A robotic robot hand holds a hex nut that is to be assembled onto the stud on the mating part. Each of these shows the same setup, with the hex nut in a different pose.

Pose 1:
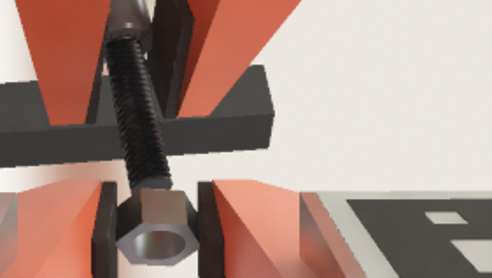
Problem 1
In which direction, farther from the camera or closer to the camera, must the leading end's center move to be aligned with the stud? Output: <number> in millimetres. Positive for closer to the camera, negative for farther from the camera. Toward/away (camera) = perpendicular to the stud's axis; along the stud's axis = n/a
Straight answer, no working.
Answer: +0.1
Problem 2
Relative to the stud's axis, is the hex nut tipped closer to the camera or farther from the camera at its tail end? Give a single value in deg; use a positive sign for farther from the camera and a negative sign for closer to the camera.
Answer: -8
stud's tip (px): (151, 189)

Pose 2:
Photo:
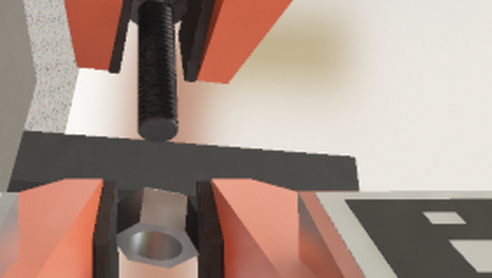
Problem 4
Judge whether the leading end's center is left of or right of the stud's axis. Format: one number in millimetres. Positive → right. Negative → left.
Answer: 0.0
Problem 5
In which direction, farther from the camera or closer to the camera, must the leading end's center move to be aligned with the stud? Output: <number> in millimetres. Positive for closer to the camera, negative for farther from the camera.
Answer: +1.2
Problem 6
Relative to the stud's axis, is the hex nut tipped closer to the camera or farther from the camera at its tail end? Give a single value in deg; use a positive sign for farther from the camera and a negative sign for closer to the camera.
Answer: -1
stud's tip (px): (157, 131)

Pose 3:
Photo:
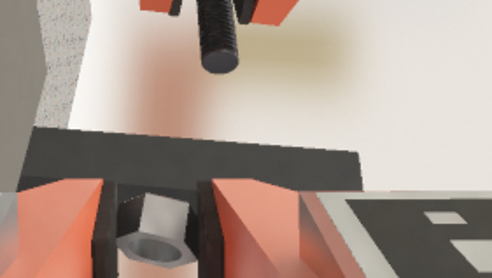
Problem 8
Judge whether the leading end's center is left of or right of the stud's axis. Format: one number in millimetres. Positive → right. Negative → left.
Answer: -9.4
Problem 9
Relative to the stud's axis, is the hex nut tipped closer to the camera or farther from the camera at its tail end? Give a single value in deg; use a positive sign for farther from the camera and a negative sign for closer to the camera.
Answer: +6
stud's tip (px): (220, 63)

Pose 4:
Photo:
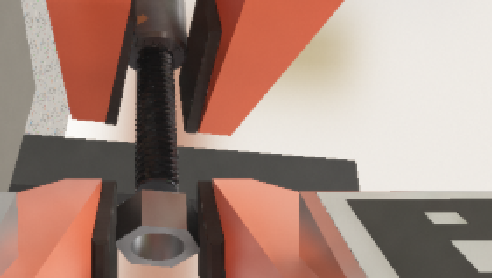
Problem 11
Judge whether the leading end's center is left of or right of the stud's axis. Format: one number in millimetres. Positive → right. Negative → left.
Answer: 0.0
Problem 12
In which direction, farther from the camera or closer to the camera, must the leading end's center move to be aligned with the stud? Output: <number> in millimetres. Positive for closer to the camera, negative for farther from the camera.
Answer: 0.0
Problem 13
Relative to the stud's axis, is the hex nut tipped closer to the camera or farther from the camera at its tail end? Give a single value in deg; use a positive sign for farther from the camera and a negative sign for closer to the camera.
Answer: 0
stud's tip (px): (156, 192)

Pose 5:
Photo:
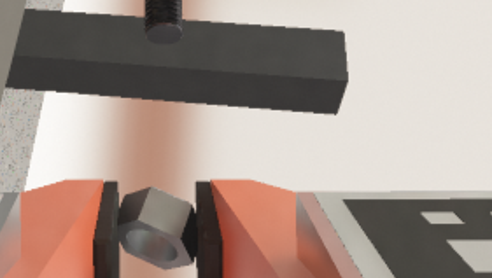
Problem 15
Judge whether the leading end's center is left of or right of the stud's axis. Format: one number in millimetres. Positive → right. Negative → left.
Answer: -0.5
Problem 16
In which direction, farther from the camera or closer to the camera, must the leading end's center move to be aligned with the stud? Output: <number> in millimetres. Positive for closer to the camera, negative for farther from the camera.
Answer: +1.1
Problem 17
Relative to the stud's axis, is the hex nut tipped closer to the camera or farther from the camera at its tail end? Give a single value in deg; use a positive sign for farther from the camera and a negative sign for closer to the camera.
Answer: -9
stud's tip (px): (164, 35)
